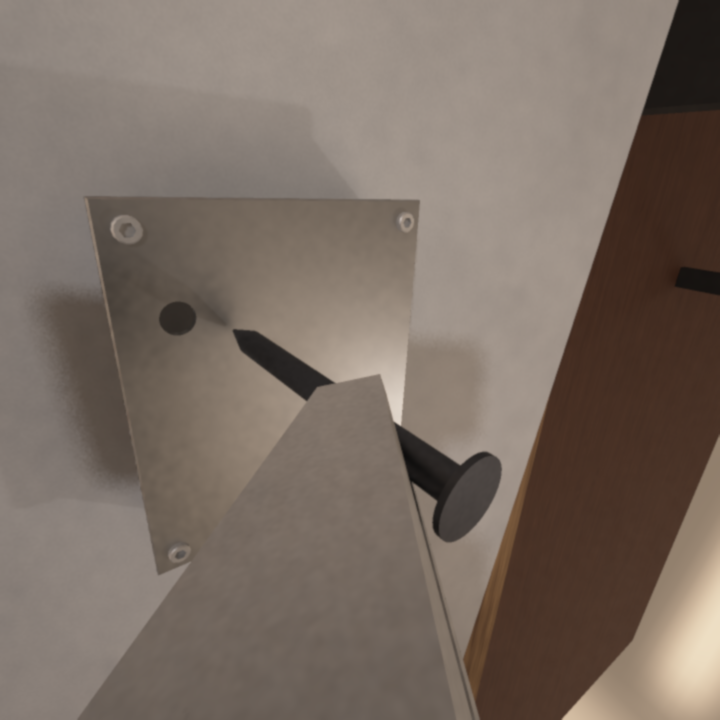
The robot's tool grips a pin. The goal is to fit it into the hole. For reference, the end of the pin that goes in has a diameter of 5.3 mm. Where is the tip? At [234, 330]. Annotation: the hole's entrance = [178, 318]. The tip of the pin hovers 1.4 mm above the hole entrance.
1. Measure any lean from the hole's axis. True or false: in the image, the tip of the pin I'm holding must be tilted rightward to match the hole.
True
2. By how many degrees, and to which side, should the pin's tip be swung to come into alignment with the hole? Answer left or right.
5 degrees, right
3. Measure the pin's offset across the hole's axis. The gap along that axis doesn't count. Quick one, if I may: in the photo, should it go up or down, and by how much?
Up, 4.6 mm
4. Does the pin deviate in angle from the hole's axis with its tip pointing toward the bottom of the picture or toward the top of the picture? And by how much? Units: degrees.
2° up
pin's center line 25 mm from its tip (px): [294, 373]
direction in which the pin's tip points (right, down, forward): [-0.64, -0.35, 0.68]
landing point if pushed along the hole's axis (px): [232, 328]
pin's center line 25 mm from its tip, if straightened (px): [283, 371]
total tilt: 5°
